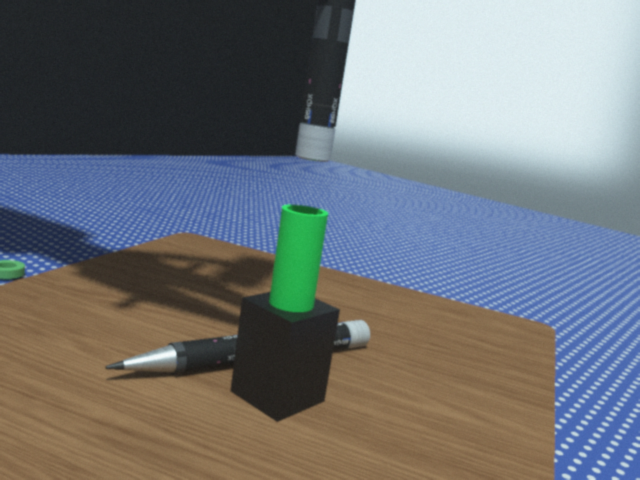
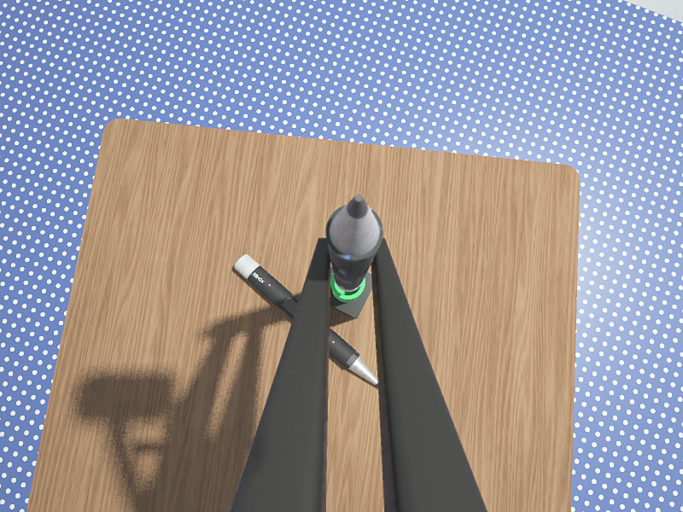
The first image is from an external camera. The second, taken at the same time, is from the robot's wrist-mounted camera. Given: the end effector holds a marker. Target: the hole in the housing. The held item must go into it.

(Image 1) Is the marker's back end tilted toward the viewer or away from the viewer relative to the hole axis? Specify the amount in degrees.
0°
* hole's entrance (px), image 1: (305, 210)
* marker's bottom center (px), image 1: (312, 159)
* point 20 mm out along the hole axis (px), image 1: (311, 165)
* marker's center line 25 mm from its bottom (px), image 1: (321, 100)
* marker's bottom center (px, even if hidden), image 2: (348, 277)
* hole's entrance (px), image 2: (347, 281)
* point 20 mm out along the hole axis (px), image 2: (348, 278)
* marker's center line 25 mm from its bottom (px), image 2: (349, 272)
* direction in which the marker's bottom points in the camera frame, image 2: [0.00, 0.15, 0.99]
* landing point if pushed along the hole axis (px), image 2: (347, 281)
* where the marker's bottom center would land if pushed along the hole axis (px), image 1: (305, 210)
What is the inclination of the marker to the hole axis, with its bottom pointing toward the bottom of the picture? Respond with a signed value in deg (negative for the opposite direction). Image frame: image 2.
0
